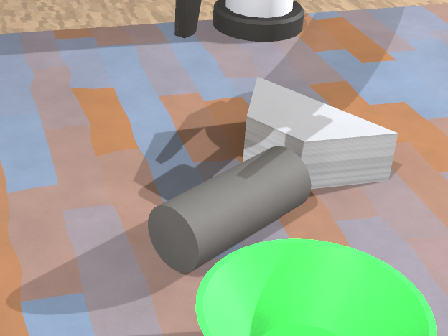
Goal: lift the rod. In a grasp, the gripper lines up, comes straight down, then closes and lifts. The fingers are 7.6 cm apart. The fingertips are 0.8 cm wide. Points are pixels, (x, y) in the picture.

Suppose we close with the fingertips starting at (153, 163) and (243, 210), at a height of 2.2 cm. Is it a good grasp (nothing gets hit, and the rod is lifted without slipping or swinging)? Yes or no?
No
